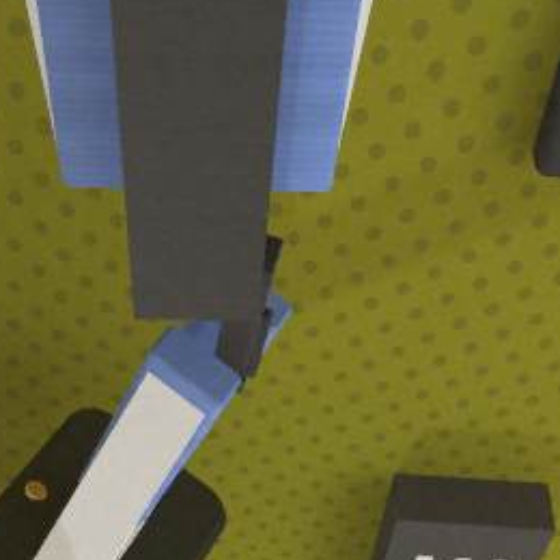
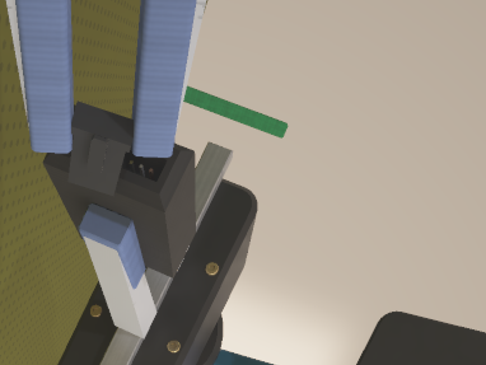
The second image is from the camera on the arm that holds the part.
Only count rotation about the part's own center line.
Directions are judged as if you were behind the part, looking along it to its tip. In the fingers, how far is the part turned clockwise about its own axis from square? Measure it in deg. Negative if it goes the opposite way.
12.2
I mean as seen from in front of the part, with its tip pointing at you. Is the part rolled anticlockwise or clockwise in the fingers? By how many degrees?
Anticlockwise, 12.2 degrees
